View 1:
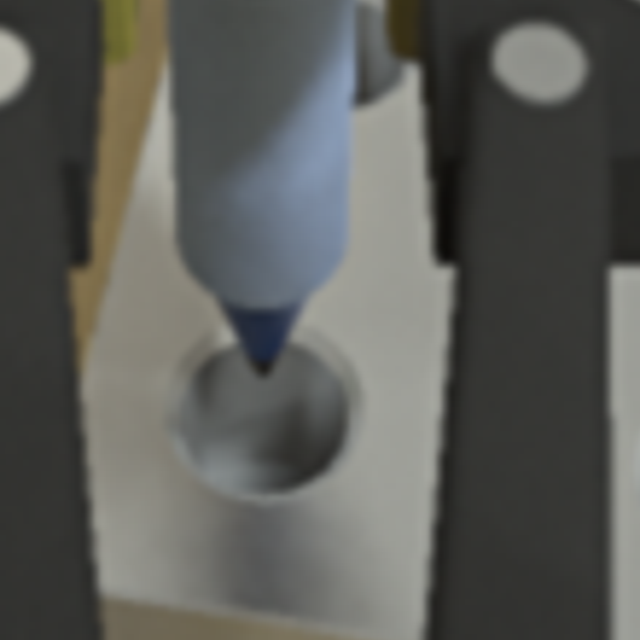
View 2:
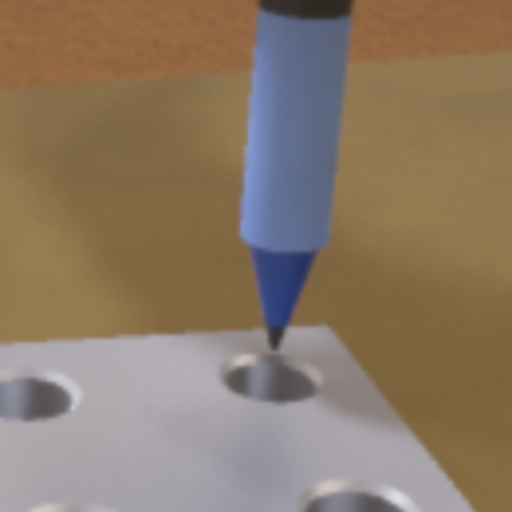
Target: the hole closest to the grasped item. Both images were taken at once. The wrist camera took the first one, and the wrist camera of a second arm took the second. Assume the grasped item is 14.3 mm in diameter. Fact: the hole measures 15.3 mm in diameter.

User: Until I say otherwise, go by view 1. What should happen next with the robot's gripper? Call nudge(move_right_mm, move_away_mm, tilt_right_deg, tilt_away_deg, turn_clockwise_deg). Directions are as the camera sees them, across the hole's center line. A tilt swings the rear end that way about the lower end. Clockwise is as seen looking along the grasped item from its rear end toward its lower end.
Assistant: nudge(0.2, 0.0, 0, 0, 0)
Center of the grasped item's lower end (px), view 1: (262, 371)
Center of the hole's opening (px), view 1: (264, 406)
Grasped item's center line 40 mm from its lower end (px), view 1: (261, 74)
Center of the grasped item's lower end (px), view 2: (274, 348)
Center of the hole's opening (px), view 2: (270, 377)
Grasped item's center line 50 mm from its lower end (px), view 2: (300, 56)
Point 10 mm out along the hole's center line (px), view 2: (275, 323)
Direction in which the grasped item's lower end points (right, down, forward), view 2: [-0.05, 0.93, 0.37]
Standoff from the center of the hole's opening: 5.4 mm
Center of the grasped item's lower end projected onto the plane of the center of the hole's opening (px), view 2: (271, 377)
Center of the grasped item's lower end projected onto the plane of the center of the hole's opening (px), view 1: (262, 406)
